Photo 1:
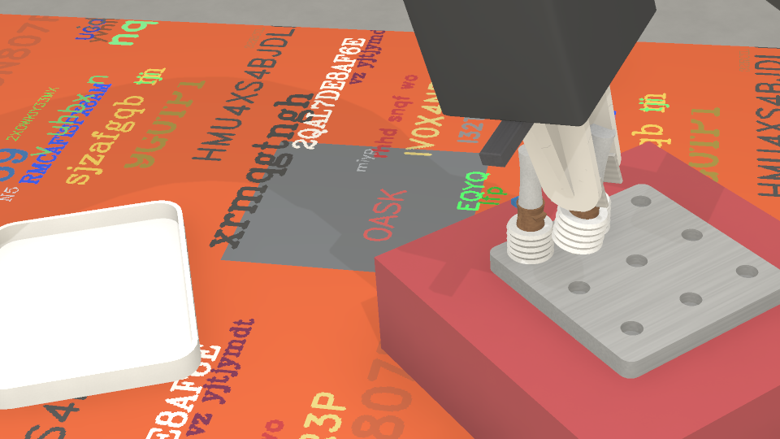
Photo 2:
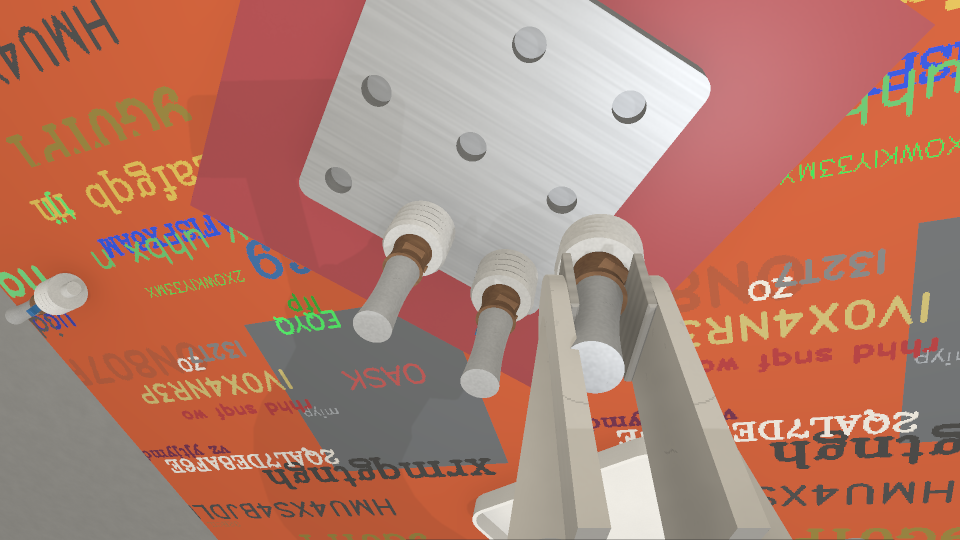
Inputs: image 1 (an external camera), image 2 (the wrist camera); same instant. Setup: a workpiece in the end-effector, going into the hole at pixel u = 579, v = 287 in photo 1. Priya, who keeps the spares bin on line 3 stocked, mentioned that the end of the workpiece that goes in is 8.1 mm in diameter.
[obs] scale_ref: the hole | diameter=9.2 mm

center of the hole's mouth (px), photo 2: (561, 200)
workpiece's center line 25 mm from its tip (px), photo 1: (586, 198)
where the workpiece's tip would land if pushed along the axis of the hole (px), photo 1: (573, 304)
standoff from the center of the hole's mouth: 28.7 mm
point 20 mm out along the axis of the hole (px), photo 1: (580, 248)
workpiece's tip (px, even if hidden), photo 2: (600, 245)
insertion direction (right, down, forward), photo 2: [0.18, -0.54, 0.82]
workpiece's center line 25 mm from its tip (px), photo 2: (598, 287)

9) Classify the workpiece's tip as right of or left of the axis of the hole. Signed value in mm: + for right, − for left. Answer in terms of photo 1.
-2.2
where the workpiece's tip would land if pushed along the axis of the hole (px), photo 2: (601, 196)

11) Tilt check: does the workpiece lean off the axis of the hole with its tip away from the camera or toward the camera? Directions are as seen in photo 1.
away

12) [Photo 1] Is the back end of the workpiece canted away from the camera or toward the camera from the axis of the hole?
toward
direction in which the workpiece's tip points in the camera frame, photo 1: [-0.10, 0.79, 0.60]

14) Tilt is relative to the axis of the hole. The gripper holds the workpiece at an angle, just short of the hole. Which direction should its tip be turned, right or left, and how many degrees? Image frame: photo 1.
Right, 9 degrees

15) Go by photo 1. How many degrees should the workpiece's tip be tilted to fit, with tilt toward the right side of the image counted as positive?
9°
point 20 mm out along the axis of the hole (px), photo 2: (557, 232)
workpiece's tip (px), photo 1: (574, 248)

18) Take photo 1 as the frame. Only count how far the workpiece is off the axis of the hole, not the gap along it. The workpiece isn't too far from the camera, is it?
No, it isn't.

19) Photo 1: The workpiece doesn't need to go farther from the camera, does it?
Yes, it does.

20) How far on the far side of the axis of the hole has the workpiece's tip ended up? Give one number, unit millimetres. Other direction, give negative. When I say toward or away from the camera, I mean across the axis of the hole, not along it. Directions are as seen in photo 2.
-2.0

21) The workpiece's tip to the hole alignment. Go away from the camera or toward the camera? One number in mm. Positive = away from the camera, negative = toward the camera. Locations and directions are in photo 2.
2.0
